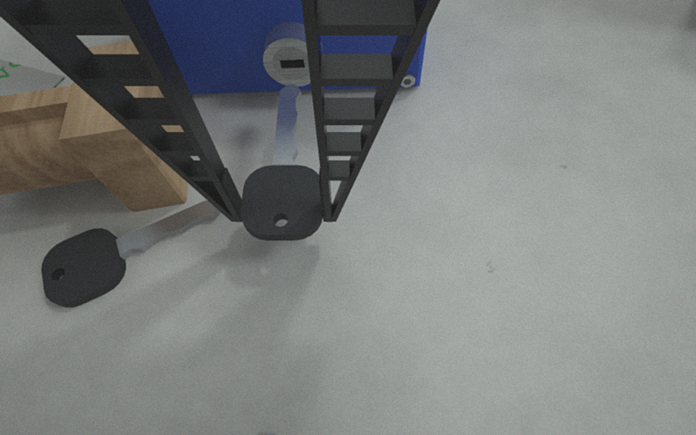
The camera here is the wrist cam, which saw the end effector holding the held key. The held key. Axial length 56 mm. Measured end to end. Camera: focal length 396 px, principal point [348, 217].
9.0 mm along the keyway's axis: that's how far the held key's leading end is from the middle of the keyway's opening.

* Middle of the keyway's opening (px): [292, 63]
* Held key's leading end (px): [292, 87]
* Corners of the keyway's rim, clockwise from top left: [279, 60], [303, 59], [305, 67], [281, 68]
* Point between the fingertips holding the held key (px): [284, 215]
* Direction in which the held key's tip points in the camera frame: [-0.01, -0.88, 0.47]
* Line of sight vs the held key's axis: 44°
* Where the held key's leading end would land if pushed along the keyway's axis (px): [294, 68]
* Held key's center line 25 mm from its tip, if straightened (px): [285, 145]
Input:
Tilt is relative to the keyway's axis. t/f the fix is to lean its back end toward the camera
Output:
true
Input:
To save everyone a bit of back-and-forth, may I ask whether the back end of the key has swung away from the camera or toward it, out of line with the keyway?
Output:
Away
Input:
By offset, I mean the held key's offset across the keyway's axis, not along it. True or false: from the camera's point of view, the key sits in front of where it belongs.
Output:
False
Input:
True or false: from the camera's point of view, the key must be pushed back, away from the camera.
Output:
False
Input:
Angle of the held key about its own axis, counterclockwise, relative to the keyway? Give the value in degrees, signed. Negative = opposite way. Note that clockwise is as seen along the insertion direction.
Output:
-3
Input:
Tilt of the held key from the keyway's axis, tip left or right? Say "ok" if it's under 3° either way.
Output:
ok
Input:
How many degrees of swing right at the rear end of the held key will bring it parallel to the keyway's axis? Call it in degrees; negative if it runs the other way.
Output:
-1
